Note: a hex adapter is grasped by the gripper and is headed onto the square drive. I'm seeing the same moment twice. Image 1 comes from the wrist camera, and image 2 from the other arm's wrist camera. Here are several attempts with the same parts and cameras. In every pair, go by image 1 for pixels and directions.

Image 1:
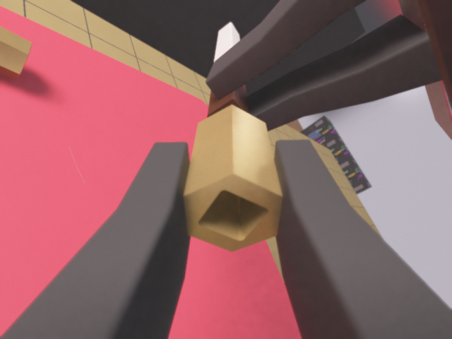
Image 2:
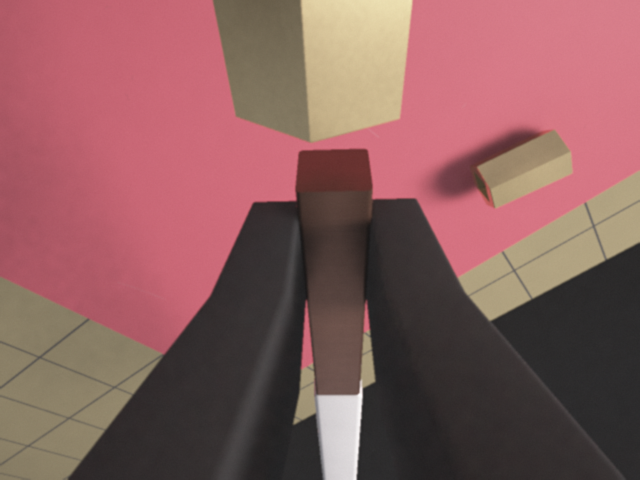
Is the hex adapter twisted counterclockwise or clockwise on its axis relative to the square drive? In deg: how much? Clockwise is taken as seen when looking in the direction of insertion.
25 deg counterclockwise
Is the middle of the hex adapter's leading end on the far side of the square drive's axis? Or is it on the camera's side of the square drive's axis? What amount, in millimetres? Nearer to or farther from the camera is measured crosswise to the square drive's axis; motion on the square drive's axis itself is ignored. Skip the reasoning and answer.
1.5 mm to the far side

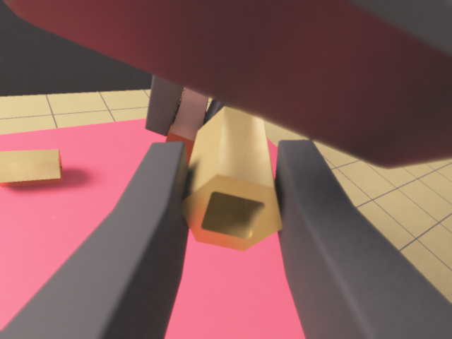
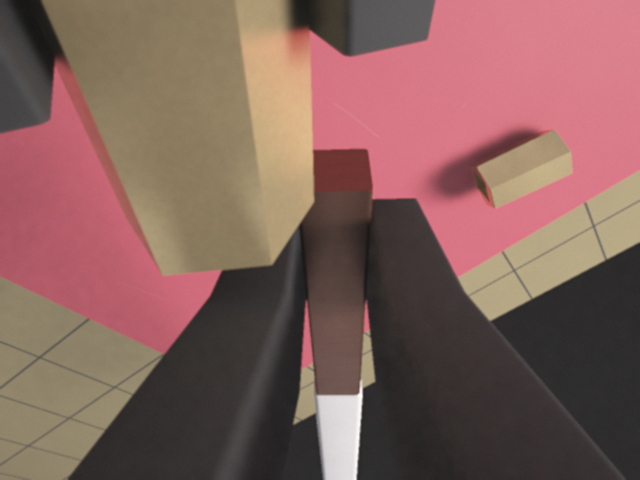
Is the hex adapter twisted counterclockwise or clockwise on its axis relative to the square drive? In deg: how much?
8 deg counterclockwise
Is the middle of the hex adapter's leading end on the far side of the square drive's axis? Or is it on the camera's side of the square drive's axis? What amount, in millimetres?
9.9 mm to the camera's side

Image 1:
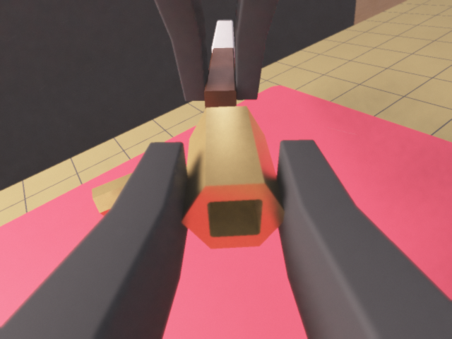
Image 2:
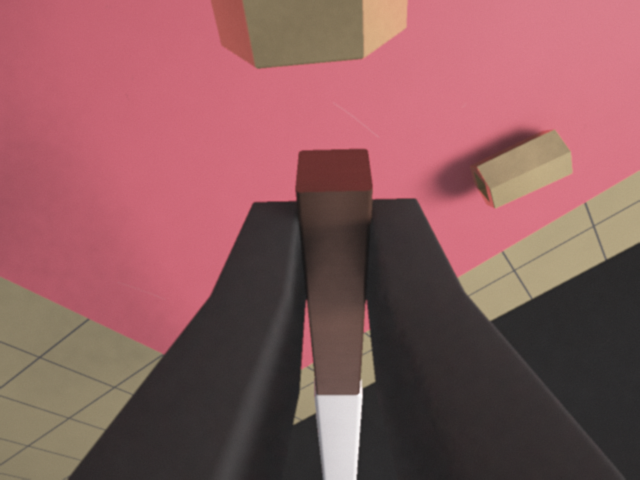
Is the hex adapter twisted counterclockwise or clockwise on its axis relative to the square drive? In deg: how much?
0 deg
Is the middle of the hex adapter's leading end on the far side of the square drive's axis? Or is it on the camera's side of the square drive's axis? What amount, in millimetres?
2.6 mm to the far side

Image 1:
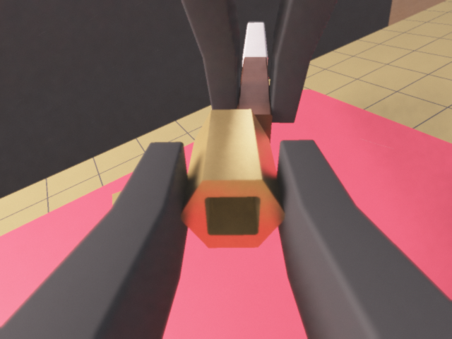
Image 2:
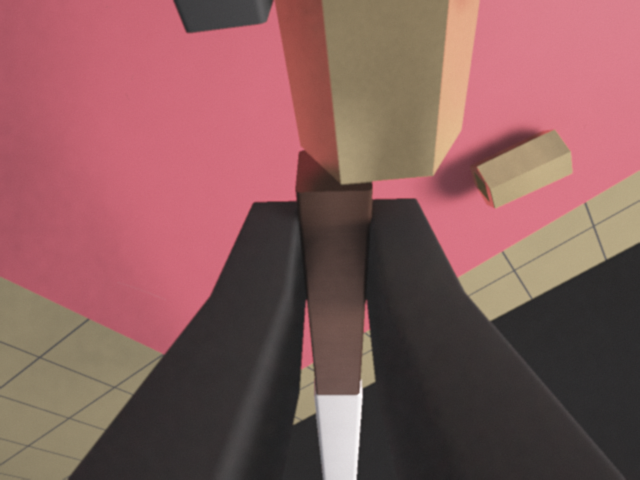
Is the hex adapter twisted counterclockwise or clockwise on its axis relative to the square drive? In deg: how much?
0 deg
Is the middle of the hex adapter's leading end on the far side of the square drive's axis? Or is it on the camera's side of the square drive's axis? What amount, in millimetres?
1.8 mm to the far side
